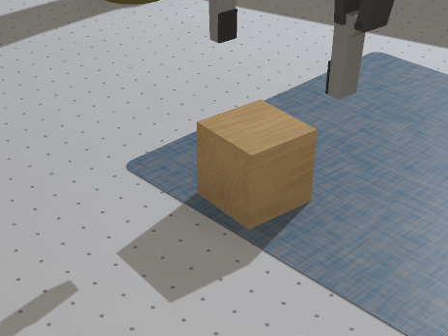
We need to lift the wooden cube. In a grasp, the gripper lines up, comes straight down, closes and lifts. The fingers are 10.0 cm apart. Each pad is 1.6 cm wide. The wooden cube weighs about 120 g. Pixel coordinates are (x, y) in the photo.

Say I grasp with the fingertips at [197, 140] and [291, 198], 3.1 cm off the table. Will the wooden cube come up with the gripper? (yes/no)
yes
